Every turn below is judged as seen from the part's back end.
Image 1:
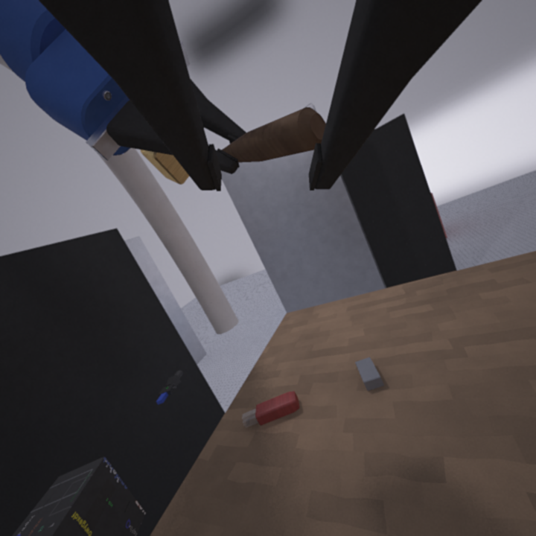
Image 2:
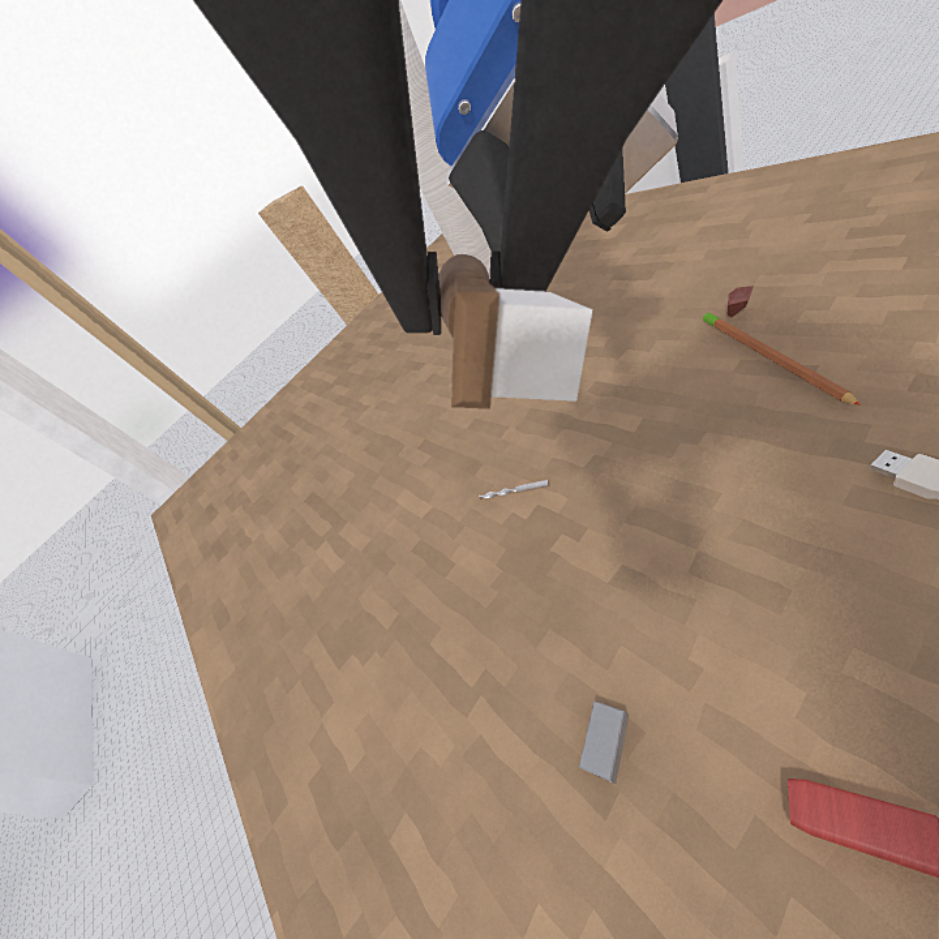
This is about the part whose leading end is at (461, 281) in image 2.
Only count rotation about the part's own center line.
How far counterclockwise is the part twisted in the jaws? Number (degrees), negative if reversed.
-4
